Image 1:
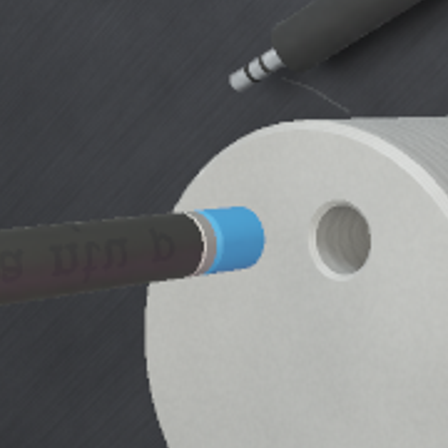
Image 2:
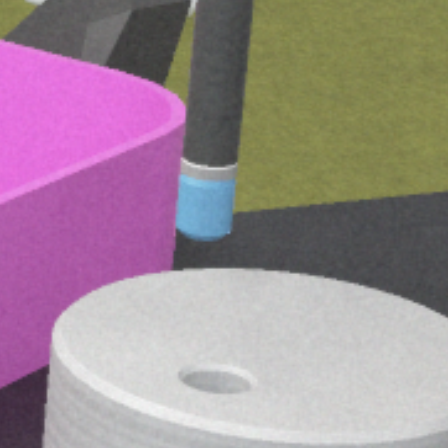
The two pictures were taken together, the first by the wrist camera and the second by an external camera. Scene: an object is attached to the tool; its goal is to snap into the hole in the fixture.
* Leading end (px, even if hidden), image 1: [246, 237]
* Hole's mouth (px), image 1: [339, 240]
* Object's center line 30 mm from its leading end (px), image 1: [41, 262]
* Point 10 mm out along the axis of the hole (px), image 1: [289, 247]
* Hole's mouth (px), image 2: [217, 378]
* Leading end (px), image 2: [202, 233]
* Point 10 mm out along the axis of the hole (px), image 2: [224, 311]
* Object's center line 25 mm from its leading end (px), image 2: [219, 59]
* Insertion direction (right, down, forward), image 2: [-0.05, 0.95, 0.32]
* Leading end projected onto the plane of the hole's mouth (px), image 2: [188, 380]
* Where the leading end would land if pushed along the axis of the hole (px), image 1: [361, 222]
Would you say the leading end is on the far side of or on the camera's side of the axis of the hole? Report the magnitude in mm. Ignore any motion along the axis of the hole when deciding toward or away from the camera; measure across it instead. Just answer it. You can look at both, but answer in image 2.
Camera's side, 2 mm
